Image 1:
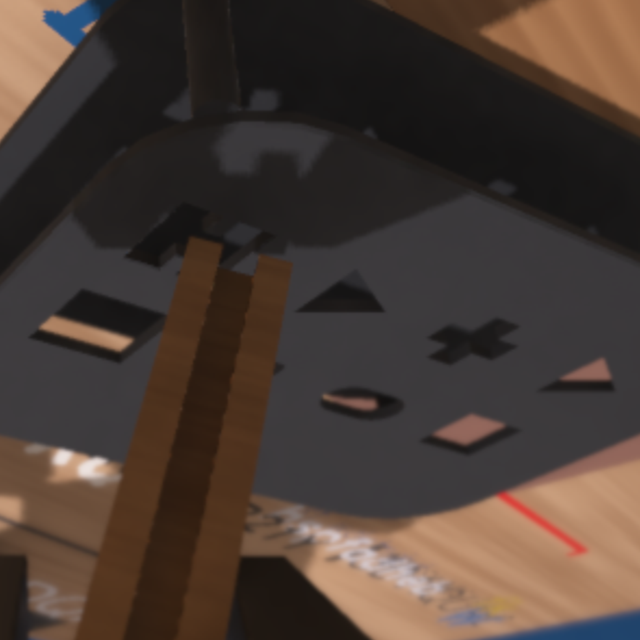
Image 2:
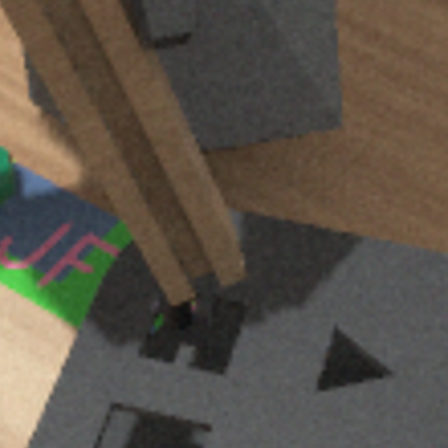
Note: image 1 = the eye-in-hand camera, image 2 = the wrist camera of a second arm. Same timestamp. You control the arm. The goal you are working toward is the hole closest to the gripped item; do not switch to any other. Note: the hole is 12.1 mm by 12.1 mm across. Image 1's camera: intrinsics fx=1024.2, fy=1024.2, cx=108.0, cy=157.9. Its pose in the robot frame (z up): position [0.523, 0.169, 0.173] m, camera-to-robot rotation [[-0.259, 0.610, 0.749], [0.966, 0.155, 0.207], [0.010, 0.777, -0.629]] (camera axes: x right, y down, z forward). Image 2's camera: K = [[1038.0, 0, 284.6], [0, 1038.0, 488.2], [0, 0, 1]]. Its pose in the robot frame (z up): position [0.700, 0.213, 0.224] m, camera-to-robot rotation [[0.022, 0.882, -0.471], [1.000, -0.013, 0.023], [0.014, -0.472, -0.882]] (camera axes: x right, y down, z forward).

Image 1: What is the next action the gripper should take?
Swing the gripped item's rear end 14 degrees right and 11 degrees to the far side, pivoting on its leading end. Roll it 28 degrees clockwise, as seen from its rear end. Shift the gripped item 3.4 mm left and 4.0 mm to the far side. Then guide it straight in.
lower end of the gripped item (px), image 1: x=232, y=283
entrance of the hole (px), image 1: x=198, y=247
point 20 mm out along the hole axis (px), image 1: x=211, y=413
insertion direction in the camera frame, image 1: [-0.01, -0.78, 0.63]
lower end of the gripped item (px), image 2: x=203, y=264
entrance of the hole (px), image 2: x=194, y=329
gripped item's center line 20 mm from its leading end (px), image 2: x=143, y=147
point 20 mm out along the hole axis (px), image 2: x=183, y=228
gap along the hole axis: 7.5 mm
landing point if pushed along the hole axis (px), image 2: x=206, y=300
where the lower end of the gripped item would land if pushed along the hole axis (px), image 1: x=226, y=224
